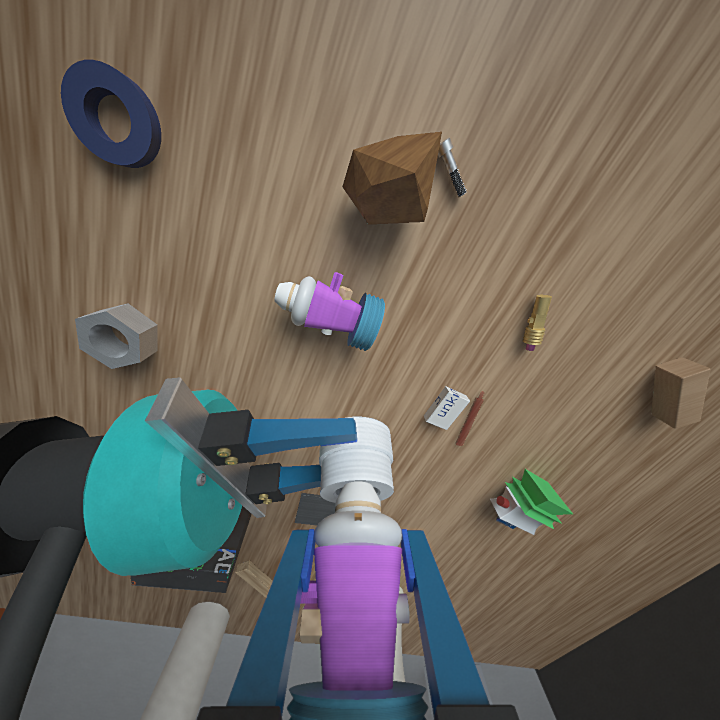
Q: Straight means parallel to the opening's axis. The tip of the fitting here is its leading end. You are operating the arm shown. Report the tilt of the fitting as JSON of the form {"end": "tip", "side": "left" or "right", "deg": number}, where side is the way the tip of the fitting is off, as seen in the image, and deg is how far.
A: {"end": "tip", "side": "right", "deg": 2}
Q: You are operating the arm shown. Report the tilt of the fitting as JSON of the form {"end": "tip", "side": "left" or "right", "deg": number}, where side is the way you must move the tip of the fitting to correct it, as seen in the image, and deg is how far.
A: {"end": "tip", "side": "left", "deg": 2}
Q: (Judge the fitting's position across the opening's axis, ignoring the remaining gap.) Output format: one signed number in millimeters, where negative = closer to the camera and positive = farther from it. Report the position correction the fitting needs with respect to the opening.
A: 10.8
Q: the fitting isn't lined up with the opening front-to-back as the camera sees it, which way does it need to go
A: back, away from the camera
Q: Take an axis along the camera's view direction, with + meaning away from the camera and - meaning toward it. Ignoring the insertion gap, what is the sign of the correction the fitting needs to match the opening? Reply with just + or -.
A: +
